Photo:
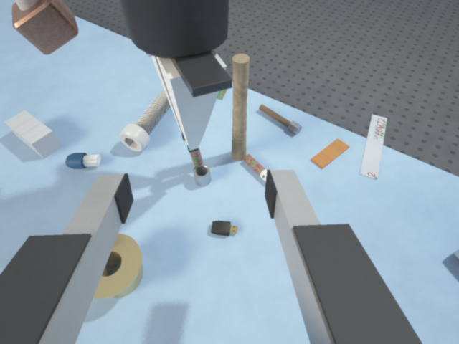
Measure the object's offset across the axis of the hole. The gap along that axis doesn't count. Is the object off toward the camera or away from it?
away
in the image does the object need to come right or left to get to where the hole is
right
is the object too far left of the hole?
yes
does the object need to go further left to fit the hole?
no
